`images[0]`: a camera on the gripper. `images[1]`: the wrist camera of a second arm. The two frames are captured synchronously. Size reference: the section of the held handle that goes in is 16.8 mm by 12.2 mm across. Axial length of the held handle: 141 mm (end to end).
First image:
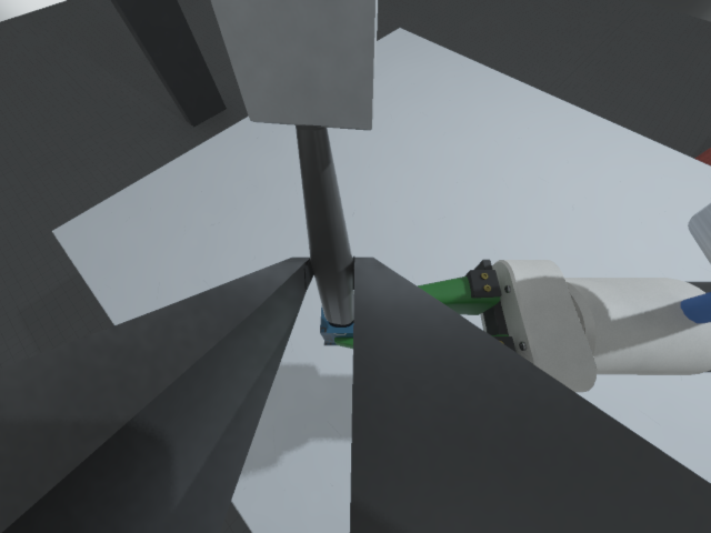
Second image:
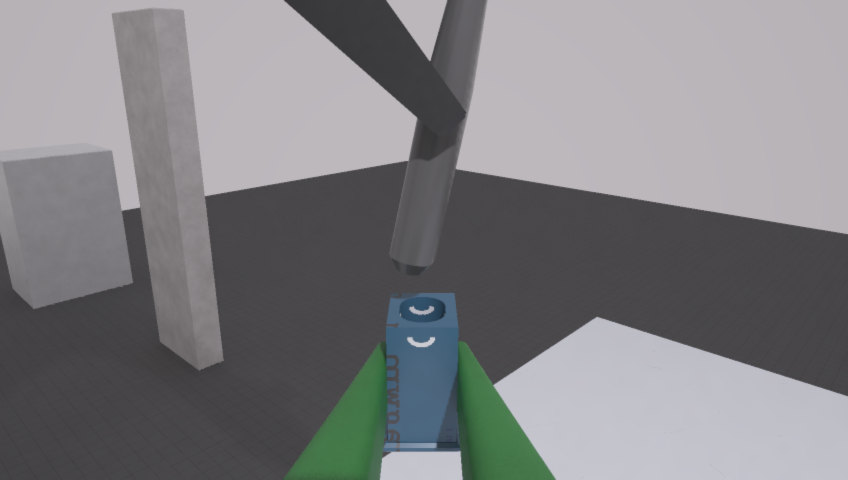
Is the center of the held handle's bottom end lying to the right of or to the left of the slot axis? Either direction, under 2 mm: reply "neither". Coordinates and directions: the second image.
Left

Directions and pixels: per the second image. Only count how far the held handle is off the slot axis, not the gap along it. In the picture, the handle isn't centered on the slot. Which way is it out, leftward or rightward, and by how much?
Leftward, 3.6 mm

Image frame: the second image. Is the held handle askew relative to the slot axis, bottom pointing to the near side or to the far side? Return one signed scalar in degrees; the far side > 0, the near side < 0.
-1

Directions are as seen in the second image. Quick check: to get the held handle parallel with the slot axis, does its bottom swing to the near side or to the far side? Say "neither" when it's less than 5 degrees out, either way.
neither

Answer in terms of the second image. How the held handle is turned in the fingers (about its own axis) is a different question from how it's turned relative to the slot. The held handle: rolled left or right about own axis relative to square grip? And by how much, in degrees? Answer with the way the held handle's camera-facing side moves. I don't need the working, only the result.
Left, 11 degrees

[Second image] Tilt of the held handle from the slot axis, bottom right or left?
Left

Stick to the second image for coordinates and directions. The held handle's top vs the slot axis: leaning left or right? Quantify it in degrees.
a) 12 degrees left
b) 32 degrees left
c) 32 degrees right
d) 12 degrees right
d

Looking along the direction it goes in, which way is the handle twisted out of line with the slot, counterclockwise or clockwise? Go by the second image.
It's twisted 11° clockwise out of line.

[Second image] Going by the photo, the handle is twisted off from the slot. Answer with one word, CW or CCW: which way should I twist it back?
CCW
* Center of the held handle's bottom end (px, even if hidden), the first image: (340, 316)
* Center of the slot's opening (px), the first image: (340, 316)
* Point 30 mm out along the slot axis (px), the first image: (337, 300)
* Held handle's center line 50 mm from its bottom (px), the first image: (331, 259)
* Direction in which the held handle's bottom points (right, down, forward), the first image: [0.02, 0.61, 0.79]
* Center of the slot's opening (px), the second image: (422, 309)
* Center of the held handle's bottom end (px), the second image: (409, 269)
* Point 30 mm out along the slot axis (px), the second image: (422, 208)
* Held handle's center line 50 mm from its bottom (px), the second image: (448, 90)
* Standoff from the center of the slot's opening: 12.4 mm
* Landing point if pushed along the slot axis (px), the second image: (410, 309)
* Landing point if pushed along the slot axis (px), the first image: (341, 322)

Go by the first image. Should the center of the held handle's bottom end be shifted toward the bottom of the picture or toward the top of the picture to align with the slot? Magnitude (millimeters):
Up, 3.6 mm

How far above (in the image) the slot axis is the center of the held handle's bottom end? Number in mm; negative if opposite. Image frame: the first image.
-3.6
